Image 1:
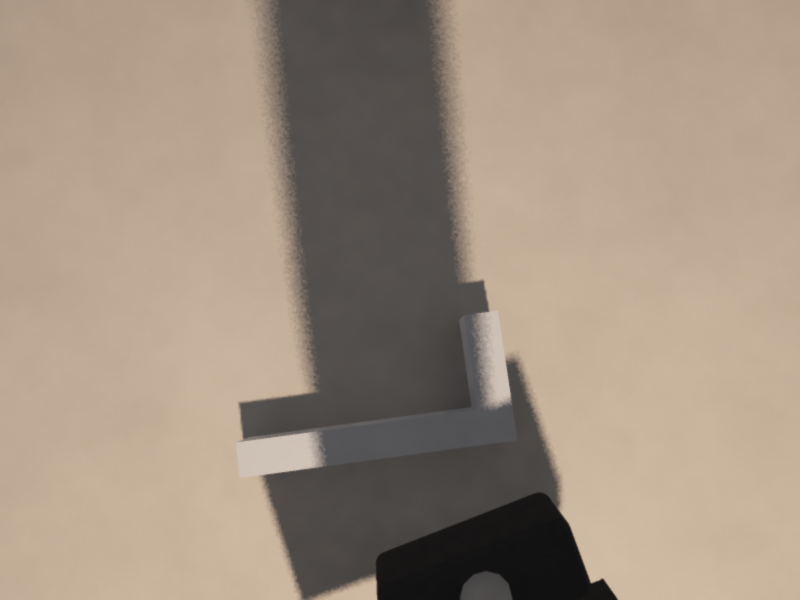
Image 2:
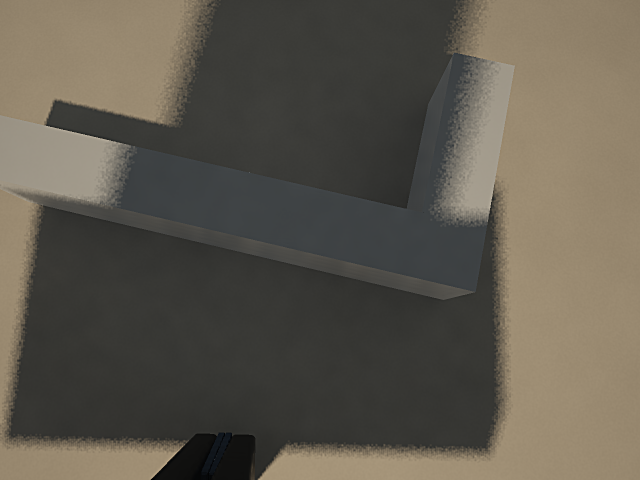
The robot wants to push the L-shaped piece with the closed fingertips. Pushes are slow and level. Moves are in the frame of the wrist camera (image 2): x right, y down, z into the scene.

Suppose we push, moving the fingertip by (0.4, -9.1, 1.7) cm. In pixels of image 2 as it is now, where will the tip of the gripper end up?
(249, 149)

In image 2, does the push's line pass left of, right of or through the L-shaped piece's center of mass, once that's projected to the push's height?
Left of it

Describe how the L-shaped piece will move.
It slides, and turns clockwise by about 25° (seen from above).
